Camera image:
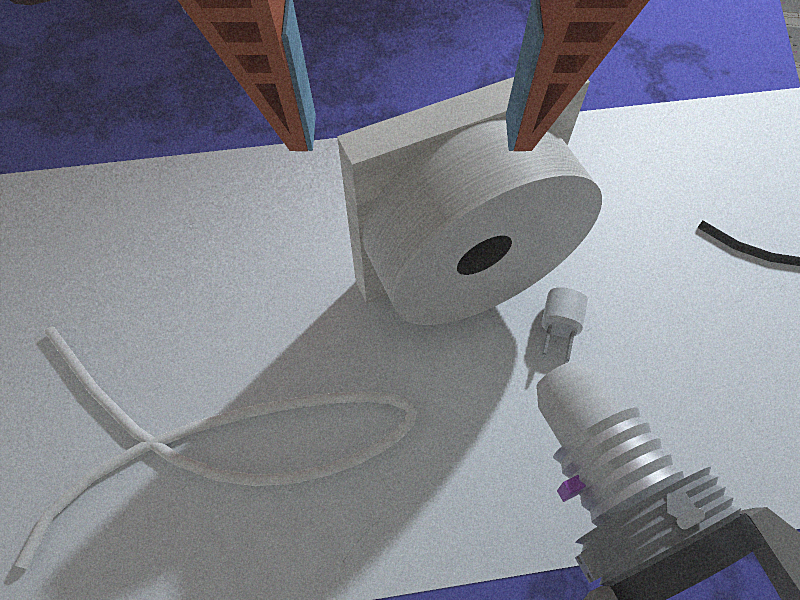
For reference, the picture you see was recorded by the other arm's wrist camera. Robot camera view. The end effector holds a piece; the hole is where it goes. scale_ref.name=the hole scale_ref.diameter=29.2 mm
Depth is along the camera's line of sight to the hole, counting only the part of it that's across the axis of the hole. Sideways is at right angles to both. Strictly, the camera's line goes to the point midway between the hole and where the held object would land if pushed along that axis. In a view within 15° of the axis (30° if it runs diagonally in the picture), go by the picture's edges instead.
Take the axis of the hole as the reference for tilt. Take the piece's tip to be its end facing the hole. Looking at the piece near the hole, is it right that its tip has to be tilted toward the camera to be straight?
Yes

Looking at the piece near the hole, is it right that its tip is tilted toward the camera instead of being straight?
No

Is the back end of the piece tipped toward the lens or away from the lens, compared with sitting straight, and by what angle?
Toward the lens, 3°

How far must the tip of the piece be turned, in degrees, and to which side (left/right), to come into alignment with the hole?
2 degrees, right

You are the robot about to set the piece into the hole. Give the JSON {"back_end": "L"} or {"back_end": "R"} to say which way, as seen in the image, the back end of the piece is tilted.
{"back_end": "R"}
